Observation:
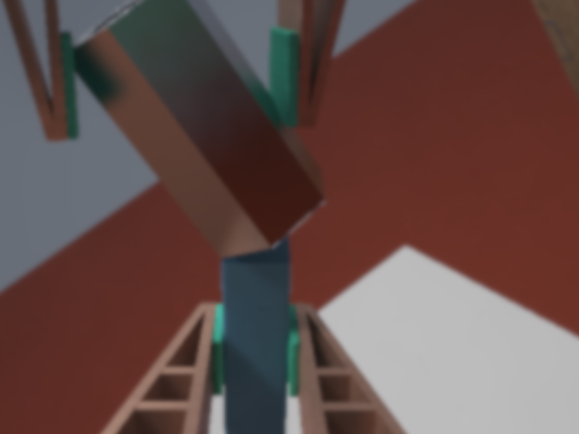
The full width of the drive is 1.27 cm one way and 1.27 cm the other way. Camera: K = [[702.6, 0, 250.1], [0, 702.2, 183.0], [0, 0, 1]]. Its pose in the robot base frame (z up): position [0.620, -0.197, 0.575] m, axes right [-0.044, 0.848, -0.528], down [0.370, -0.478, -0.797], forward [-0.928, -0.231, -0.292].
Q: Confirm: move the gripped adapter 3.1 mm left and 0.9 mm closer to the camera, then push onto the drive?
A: No. Swing the gripped adapter's rear end 33.7 degrees right and 3.3 degrees farther from the camera, pivoting on its leading end. Turn it 2.7 degrees counterclockwise, as seen from its rear end. Then make that move, and guide it straight on.
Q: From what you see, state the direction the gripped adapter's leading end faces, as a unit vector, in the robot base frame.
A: [-0.06, 0.03, -1.00]
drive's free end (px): [256, 247]
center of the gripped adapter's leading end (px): [273, 214]
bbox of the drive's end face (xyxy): [221, 232, 291, 263]
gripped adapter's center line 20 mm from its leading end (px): [212, 130]
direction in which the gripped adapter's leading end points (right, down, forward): [0.55, 0.76, 0.34]
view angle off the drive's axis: 63.1 degrees
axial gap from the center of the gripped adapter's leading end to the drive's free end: 6.5 mm
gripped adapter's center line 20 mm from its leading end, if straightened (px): [274, 111]
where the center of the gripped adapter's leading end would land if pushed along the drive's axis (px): [272, 245]
